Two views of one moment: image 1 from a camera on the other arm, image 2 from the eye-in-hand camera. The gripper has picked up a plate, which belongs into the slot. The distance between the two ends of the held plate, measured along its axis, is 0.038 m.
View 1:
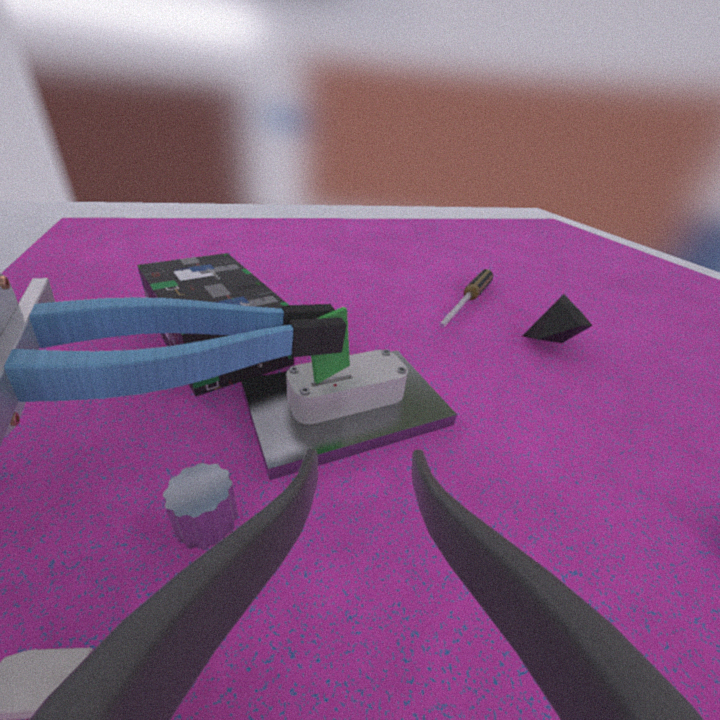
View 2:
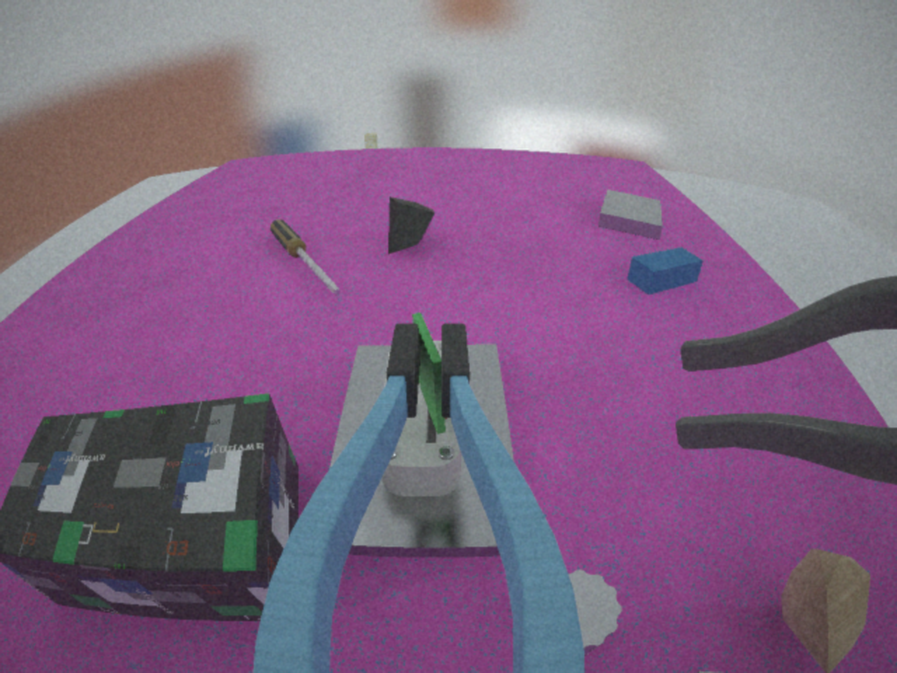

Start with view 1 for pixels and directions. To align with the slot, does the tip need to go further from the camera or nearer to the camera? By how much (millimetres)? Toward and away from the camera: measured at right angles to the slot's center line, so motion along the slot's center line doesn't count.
0.2 mm further
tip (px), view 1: (332,373)
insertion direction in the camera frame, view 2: [0.01, 0.81, 0.58]
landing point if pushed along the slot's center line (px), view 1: (332,380)

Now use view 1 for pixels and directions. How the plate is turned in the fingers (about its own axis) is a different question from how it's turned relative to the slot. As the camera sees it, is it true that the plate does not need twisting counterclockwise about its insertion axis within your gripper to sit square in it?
Yes

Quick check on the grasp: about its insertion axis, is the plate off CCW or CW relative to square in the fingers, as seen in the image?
CCW

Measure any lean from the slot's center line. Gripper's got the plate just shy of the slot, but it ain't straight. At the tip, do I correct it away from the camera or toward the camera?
Toward

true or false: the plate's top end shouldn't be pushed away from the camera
false
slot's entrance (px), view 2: (432,417)
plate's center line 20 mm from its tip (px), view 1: (329,344)
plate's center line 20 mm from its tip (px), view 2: (429,373)
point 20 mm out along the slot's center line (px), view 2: (430,379)

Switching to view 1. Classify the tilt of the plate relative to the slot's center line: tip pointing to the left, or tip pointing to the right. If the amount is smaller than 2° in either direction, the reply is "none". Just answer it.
right

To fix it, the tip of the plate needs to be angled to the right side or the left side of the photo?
It needs to be angled to the left side.

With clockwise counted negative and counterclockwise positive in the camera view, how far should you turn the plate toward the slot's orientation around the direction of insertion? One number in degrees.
-18°

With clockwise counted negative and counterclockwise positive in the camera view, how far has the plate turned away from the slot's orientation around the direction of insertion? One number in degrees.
+18°
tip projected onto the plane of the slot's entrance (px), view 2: (432,417)
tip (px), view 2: (432,409)
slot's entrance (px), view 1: (331,380)
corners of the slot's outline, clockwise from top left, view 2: (427,395), (437,395), (436,442), (426,442)
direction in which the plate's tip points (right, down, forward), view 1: [0.02, 0.80, 0.59]
